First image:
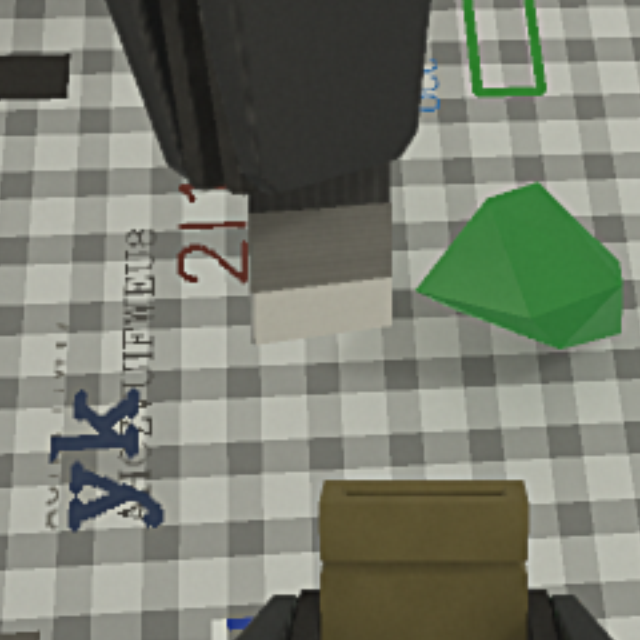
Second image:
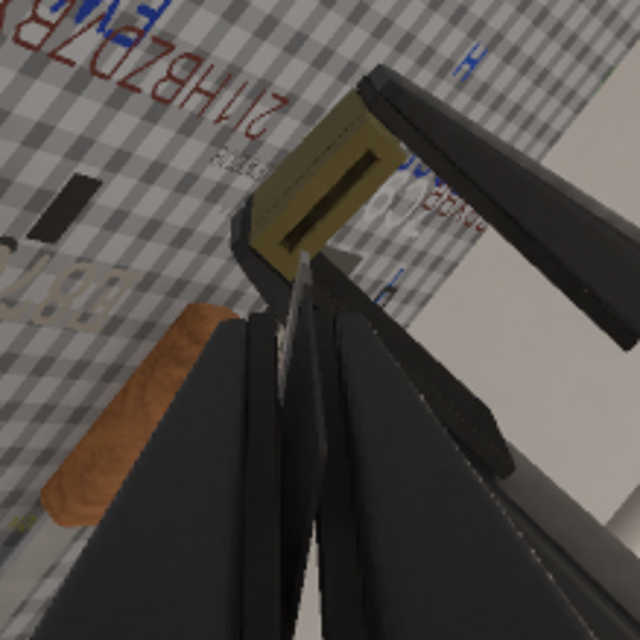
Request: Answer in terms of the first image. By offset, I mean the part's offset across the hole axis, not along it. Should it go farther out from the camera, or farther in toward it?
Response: Farther out from the camera, 2 mm.

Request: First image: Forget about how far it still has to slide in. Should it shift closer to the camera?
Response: No

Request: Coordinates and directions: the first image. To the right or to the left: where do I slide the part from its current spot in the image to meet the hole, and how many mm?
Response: To the right, 8 mm

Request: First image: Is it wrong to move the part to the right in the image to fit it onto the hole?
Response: No

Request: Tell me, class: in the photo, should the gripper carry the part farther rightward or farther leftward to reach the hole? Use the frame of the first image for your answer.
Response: It should carry it farther rightward.
